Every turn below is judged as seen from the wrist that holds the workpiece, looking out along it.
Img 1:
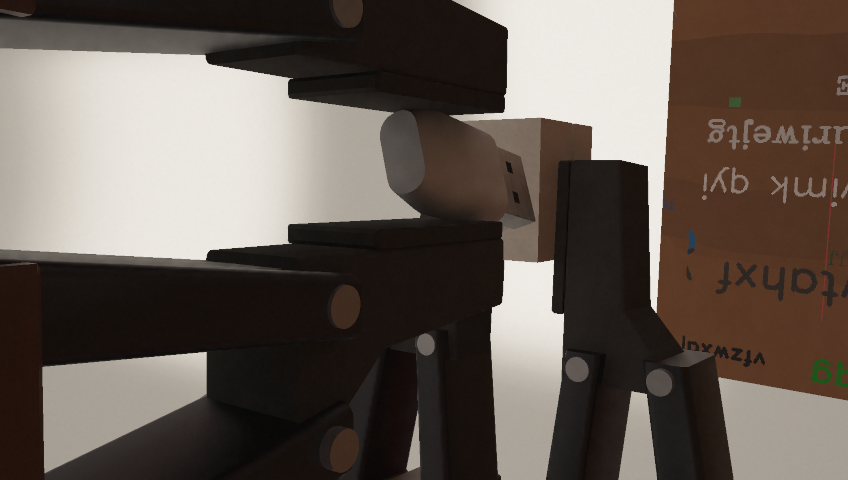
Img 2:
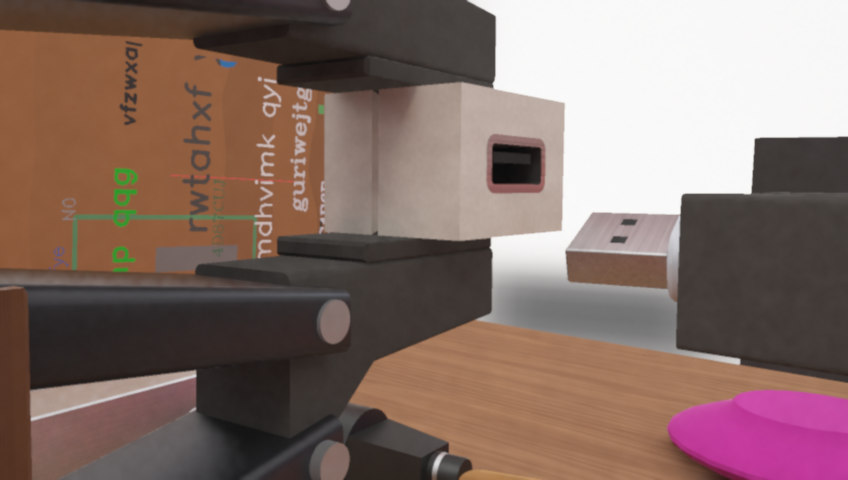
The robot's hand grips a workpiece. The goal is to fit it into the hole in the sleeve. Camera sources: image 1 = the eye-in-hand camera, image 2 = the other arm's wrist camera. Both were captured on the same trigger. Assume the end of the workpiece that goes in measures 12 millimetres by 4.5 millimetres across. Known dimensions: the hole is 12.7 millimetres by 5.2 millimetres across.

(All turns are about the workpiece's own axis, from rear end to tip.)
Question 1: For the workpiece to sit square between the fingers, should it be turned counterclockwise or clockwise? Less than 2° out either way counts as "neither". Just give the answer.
Clockwise
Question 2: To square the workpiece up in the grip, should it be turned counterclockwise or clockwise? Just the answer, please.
Clockwise
